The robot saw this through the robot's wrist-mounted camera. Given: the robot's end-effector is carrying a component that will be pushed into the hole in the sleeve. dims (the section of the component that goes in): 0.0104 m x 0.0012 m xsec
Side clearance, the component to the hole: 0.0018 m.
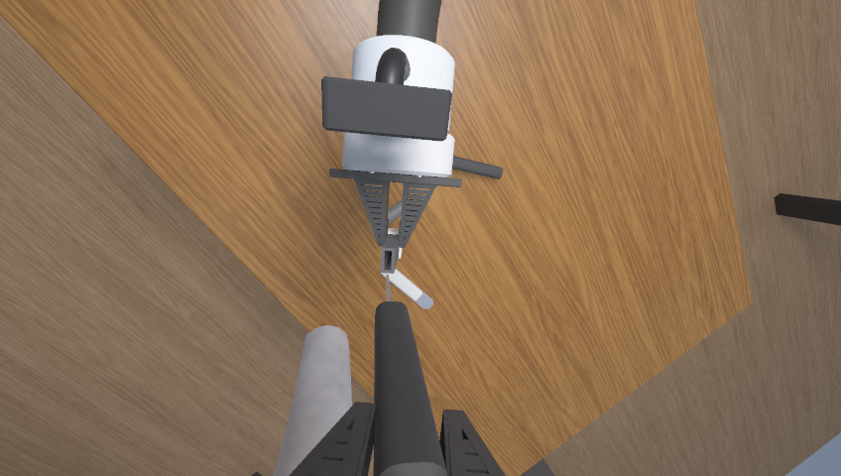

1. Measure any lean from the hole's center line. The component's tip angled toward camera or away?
away

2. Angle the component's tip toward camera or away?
toward

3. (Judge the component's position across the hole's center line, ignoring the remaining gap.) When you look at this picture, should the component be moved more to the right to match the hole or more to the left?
left

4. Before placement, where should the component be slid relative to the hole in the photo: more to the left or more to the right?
It should be slid more to the left.

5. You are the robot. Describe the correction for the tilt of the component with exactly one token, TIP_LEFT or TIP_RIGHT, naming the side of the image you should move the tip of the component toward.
TIP_RIGHT

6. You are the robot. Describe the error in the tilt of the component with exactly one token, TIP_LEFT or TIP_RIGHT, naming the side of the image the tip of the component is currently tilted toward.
TIP_LEFT

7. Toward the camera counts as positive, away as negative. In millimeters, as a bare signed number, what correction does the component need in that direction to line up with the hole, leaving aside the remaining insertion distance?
3.7
